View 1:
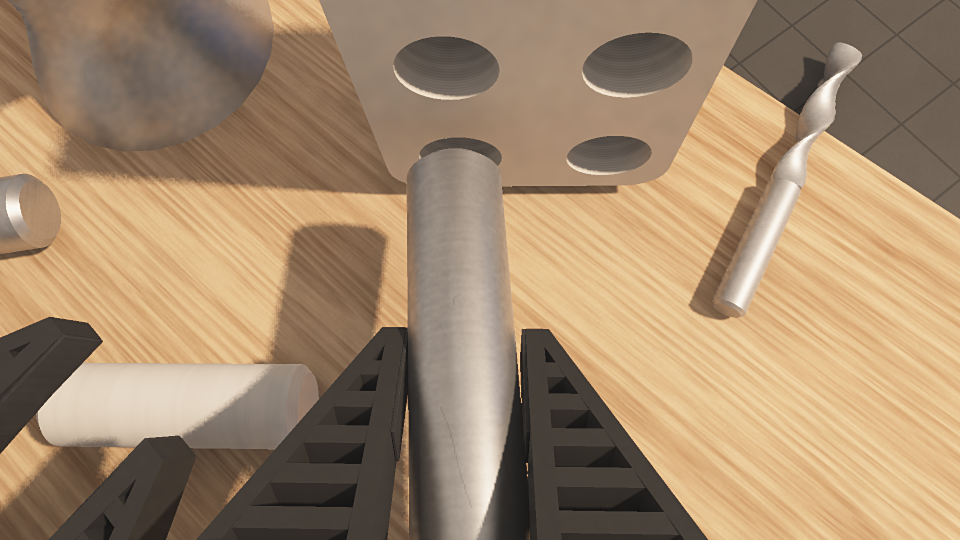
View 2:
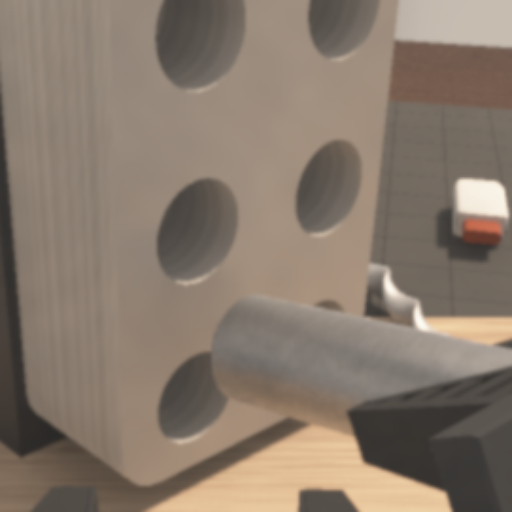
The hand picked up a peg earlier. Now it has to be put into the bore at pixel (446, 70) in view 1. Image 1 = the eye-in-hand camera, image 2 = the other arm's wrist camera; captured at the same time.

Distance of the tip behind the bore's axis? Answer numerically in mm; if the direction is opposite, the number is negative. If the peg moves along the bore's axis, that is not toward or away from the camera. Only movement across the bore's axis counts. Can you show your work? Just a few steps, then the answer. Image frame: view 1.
View 1: tip at (453, 171), bore at (446, 70)
View 2: tip at (240, 345), bore at (198, 232)
Let g be the gap along the axis, d the offset away from view 1's camera, and s the offset to the right in view 1
s ≈ 2.1 mm
In view 1 it looks 20.8 mm out along the axis: 0.82 g + 0.57 d - 0.01 s = 20.8
In view 2 it looks 16.2 mm across the axis (down is positive): 0.9 d - 0.44 s = 16.2
Solving: g = 12.2 mm, d = 19.0 mm
So: 19.0
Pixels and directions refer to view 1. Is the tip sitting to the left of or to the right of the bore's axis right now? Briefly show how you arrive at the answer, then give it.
Tip at (453, 171), bore at (446, 70)
Gap along the axis ≈ 12.2 mm
Pushed straight in, it lands at (454, 121)
Its miss has a component of 9.9 px to the right
Scale that way ≈ 4.82 px/mm
Offset = 9.9 / 4.82 = 2.1 mm
So: right
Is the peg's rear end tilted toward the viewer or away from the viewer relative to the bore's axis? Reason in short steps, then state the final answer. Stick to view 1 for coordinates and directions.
If it were straight, the peg would be seen about 64° from end-on
It's seen about 54° from end-on
Its rear end leans 64 - 54 = 10° toward the viewer, so its tip points away from the viewer
So: toward
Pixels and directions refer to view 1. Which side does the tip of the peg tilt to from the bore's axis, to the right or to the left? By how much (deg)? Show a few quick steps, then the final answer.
Tip at (453, 171)
50 mm back along its center line: (464, 398)
If it were straight, that would be at (446, 407)
The difference has a component of 16.5 px to the right
At about 5.35 px/mm, that's 16.5 / 5.35 = 3.1 mm
Its rear end leans asin(3.1 / 50) = 4° that way, so its tip points to the left
So: left, 4 deg
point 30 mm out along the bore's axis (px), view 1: (441, 214)
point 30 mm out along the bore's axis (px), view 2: (317, 285)
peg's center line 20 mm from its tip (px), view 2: (324, 367)
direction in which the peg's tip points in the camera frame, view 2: [-0.73, -0.23, 0.64]
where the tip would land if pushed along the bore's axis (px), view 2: (197, 322)
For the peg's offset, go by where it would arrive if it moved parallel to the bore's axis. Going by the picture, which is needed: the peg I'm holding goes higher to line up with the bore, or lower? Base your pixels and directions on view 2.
higher
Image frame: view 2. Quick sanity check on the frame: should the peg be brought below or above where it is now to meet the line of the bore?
Above
